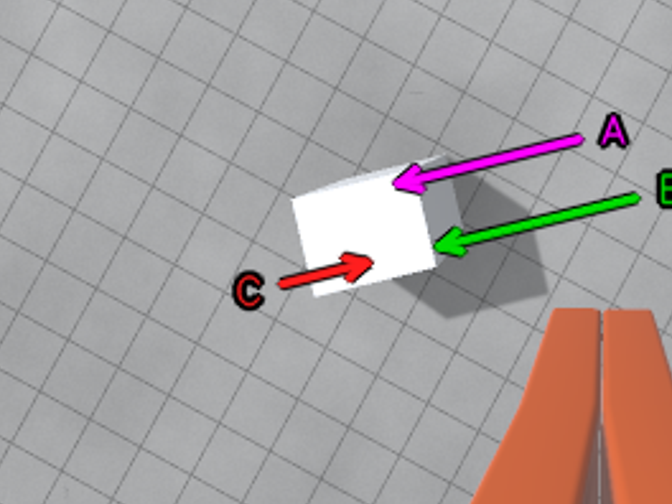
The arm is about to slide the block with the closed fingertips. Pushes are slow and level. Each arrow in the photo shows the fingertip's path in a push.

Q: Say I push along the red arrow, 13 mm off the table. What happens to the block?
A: It slides, and turns counterclockwise by about 30° (seen from above).

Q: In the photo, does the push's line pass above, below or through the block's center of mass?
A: Below it

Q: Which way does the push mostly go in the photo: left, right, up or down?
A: right
